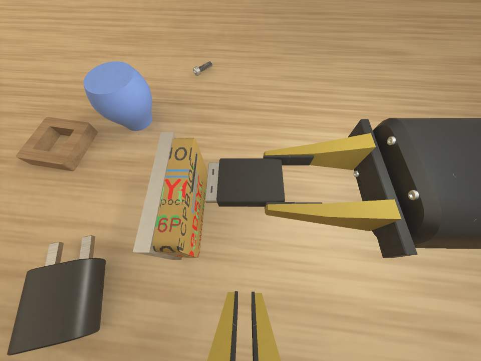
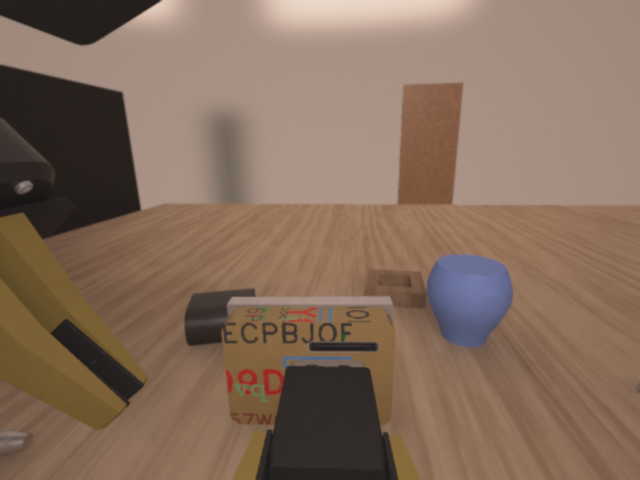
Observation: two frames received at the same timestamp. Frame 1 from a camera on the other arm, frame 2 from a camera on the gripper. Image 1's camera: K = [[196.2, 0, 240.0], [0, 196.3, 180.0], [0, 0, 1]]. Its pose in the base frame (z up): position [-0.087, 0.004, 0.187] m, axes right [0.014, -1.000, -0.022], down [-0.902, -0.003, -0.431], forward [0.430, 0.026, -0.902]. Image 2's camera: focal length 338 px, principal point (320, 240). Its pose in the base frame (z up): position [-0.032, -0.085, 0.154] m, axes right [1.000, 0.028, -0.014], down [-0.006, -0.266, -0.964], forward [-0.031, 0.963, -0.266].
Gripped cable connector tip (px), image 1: (207, 181)
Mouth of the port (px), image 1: (194, 171)
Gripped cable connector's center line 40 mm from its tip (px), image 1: (269, 182)
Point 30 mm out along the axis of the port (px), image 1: (240, 171)
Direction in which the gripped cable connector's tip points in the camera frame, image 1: [-1.00, 0.00, 0.03]
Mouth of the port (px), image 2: (343, 346)
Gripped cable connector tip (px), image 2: (327, 364)
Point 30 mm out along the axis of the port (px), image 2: (346, 399)
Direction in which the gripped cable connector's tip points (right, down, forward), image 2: [0.03, -0.27, 0.96]
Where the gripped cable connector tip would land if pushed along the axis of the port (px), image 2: (328, 351)
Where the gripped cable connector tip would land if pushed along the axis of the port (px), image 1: (194, 181)
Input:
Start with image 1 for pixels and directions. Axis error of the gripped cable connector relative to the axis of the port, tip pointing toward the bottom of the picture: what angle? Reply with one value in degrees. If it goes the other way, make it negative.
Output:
0
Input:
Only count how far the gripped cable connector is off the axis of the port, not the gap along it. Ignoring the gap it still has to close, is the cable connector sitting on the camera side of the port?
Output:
Yes
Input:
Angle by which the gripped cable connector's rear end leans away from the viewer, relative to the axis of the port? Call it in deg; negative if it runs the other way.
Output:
0
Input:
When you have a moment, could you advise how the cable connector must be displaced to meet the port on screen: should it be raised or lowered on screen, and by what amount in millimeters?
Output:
Raised, 6.7 mm
